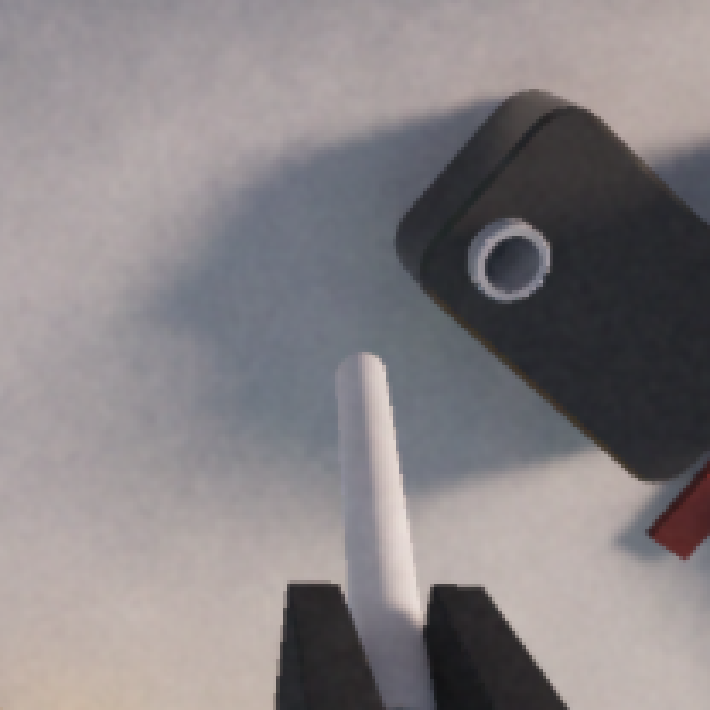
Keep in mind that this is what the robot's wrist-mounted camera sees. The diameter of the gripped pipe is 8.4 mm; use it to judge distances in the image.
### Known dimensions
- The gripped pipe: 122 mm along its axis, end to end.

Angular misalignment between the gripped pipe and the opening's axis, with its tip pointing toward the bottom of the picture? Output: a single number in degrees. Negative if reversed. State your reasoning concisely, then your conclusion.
Tip at (360, 376)
50 mm back along its center line: (371, 481)
If it were straight, that would be at (421, 480)
The difference has a component of 1.6 px toward the bottom of the picture
At about 6.58 px/mm, that's 1.6 / 6.58 = 0.2 mm
Its rear end leans asin(0.2 / 50) = 0° that way
Final answer: 0
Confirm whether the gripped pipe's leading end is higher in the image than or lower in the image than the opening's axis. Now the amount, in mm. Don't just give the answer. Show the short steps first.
Tip at (360, 376), opening at (512, 264)
Gap along the axis ≈ 7.1 mm
Pushed straight in, it lands at (353, 364)
Its miss has a component of 99.7 px toward the bottom of the picture
Scale that way ≈ 5.74 px/mm
Offset = 99.7 / 5.74 = 17.4 mm
Final answer: 17.4 mm lower
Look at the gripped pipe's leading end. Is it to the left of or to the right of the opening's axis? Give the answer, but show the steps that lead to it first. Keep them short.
Tip at (360, 376), opening at (512, 264)
Gap along the axis ≈ 7.1 mm
Pushed straight in, it lands at (353, 364)
Its miss has a component of 147.6 px left
Scale that way ≈ 5.67 px/mm
Offset = 147.6 / 5.67 = 26.0 mm
Final answer: Left
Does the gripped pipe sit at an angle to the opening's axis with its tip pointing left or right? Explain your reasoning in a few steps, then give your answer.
Tip at (360, 376)
50 mm back along its center line: (371, 481)
If it were straight, that would be at (421, 480)
The difference has a component of 49.5 px left
At about 6.91 px/mm, that's 49.5 / 6.91 = 7.2 mm
Its rear end leans asin(7.2 / 50) = 8° that way, so its tip points right
Final answer: Right
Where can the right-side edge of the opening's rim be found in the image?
(540, 264)
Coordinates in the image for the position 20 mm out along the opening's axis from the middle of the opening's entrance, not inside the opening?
(545, 293)
